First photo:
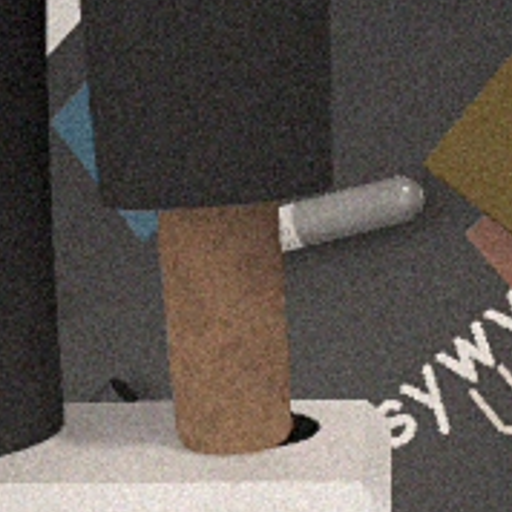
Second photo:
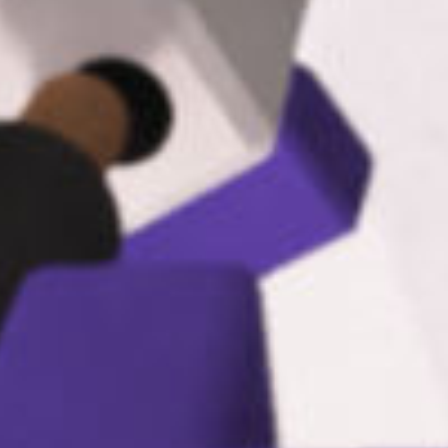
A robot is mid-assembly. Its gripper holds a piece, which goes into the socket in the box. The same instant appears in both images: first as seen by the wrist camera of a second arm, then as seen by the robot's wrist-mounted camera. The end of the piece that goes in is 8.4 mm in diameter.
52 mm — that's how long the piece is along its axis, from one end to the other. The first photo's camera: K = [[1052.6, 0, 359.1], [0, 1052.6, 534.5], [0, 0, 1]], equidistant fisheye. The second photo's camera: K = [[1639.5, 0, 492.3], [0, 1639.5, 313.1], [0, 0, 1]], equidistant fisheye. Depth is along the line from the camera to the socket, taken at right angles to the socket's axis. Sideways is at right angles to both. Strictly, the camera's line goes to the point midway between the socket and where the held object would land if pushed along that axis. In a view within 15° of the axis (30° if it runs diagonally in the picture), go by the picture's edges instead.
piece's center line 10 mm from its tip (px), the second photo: (45, 172)
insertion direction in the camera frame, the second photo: [-0.02, -0.51, 0.86]
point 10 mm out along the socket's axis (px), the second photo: (90, 166)
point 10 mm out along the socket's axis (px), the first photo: (250, 297)
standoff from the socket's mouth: 0 mm
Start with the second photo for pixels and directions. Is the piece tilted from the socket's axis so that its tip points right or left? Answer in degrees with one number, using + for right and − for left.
3
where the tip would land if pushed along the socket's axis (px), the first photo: (234, 439)
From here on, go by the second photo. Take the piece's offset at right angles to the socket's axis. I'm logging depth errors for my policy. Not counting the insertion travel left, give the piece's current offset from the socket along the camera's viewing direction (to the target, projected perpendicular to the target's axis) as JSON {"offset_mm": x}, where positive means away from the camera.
{"offset_mm": 2}
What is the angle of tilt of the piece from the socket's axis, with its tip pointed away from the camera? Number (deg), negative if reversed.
-2
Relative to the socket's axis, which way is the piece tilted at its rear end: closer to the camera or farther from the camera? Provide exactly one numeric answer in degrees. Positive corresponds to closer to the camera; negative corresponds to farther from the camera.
-2
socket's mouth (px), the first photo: (255, 428)
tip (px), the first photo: (234, 434)
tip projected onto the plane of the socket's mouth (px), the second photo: (80, 116)
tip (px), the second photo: (79, 118)
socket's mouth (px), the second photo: (114, 112)
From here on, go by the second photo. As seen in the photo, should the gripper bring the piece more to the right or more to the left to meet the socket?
It should bring it more to the right.
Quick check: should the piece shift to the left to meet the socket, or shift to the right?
It should shift to the right.
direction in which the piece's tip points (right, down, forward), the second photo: [0.04, -0.51, 0.86]
